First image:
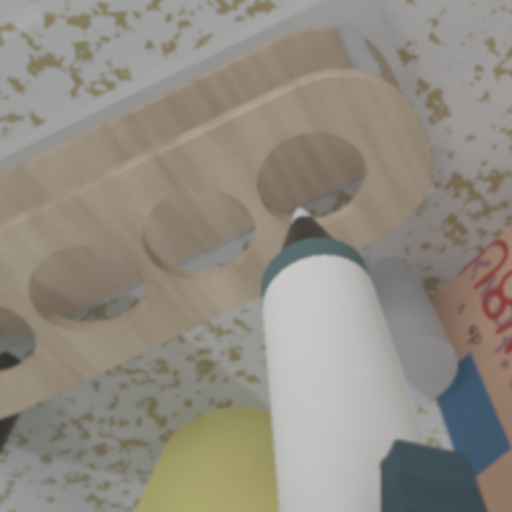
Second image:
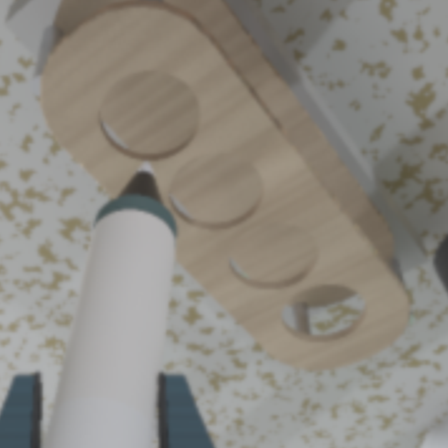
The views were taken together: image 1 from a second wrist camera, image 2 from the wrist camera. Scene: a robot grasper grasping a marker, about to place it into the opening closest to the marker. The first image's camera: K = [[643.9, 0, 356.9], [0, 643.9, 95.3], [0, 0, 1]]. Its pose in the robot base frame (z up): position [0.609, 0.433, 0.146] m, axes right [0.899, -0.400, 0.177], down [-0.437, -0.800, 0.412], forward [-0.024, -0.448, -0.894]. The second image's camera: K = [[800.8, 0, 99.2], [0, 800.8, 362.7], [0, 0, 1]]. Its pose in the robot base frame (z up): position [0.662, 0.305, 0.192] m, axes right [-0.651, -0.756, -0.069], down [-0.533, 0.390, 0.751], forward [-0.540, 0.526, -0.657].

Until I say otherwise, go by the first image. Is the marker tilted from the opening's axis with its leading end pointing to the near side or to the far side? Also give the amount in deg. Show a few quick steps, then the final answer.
Leading end at (300, 212)
50 mm back along its center line: (350, 452)
If it were straight, that would be at (344, 475)
The difference has a component of 20.1 px to the near side
At about 6.07 px/mm, that's 20.1 / 6.07 = 3.3 mm
Its back end leans asin(3.3 / 50) = 4° that way, so its leading end points to the far side
Answer: 4° to the far side
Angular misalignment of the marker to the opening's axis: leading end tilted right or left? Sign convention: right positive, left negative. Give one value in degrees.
-1
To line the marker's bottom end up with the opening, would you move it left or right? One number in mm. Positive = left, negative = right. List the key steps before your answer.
Leading end at (300, 212), opening at (313, 181)
Gap along the axis ≈ 11.7 mm
Pushed straight in, it lands at (294, 177)
Its miss has a component of 17.9 px left
Scale that way ≈ 5.14 px/mm
Offset = 17.9 / 5.14 = 3.5 mm
Answer: -3.5
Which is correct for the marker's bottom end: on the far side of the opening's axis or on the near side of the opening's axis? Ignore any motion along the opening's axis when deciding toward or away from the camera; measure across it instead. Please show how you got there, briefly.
The first image: leading end at (300, 212), opening at (313, 181)
The second image: leading end at (146, 165), opening at (149, 117)
Let g be the gap along the axis, d the offset away from the first image's camera, and s the offset to the right in the first image
s ≈ -3.5 mm
In the first image it looks 4.8 mm out along the axis: 0.54 g + 0.84 d + 0.02 s = 4.8
In the second image it looks 9.5 mm out along the axis: 0.53 g - 0.35 d - 0.78 s = 9.5
Solving: g = 11.7 mm, d = -1.7 mm
Answer: near side
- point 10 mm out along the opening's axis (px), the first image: (319, 210)
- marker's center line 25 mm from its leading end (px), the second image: (133, 243)
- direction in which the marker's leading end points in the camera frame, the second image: [0.14, -0.75, 0.65]
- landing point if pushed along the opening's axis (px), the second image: (148, 133)
